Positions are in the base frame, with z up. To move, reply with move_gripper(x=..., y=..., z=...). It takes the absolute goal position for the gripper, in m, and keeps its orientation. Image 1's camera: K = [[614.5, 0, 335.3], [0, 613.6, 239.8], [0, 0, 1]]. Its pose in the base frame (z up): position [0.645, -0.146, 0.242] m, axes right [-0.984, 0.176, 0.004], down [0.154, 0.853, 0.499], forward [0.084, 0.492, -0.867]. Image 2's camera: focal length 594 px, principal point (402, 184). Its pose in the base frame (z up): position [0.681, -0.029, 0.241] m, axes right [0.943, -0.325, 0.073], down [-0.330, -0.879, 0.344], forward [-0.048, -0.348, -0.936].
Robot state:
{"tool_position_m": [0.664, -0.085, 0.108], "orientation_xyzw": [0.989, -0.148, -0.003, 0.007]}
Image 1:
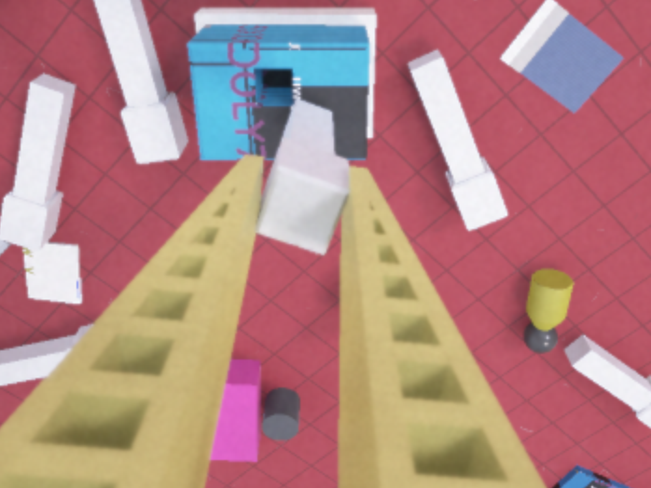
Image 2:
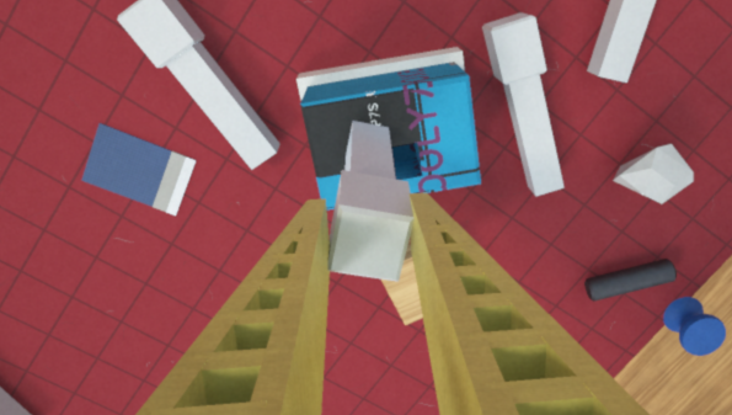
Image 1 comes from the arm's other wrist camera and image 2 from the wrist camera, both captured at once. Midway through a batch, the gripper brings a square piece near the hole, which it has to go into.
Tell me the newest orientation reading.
[0.989, -0.148, -0.003, 0.007]

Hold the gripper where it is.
move_gripper(x=0.664, y=-0.085, z=0.108)

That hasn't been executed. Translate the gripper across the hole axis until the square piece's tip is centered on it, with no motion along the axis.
move_gripper(x=0.673, y=-0.097, z=0.108)
